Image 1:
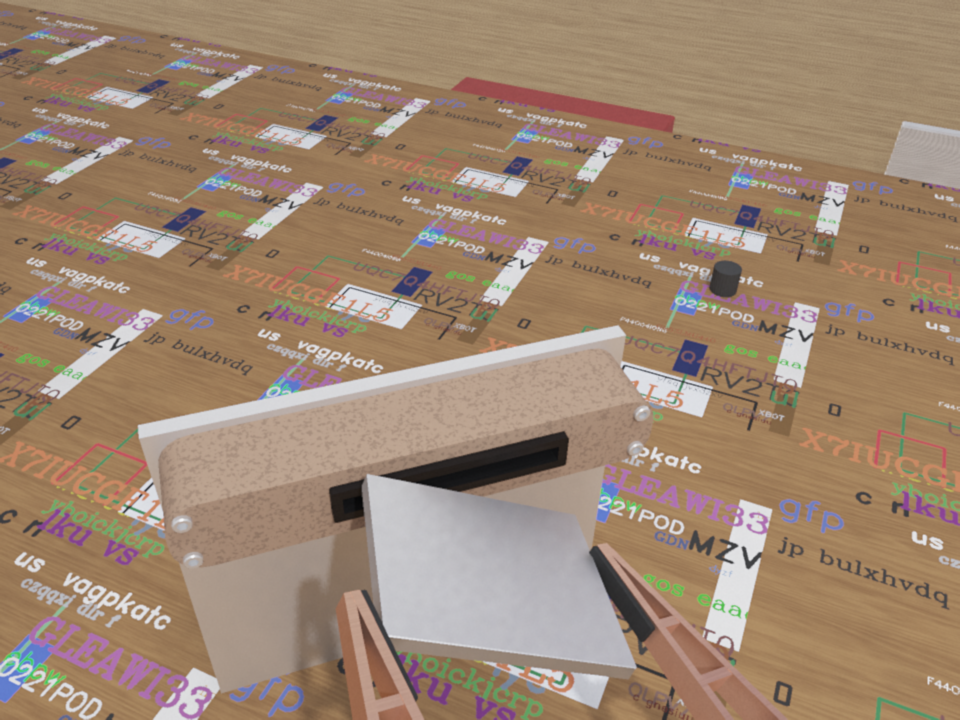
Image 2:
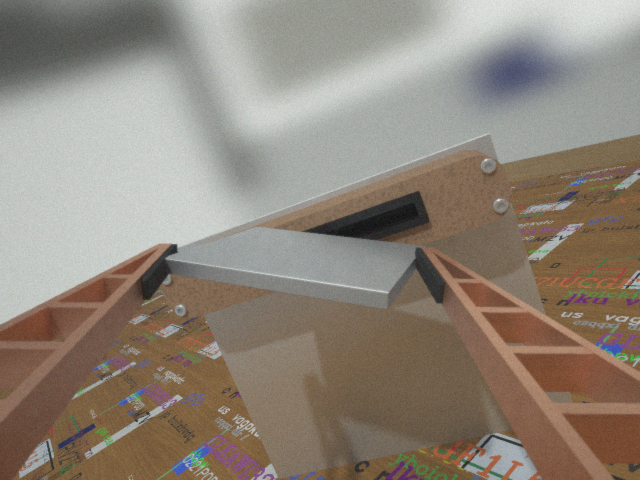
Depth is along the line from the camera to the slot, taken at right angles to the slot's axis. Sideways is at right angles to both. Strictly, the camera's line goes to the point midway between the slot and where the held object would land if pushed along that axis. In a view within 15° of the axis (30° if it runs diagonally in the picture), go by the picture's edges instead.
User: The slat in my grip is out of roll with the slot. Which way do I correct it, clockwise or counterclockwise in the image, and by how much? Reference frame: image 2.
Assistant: Counterclockwise, by 23°.

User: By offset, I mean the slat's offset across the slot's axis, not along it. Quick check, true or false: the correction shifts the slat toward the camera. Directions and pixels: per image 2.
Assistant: False

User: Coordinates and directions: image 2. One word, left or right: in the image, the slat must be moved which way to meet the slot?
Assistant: left

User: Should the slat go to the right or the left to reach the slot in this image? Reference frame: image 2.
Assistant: The left

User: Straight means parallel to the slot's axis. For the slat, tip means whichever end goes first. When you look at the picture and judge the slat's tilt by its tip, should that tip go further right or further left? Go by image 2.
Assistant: The tip should go further left.

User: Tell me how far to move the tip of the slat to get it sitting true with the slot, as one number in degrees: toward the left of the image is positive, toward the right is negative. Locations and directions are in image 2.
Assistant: 12°
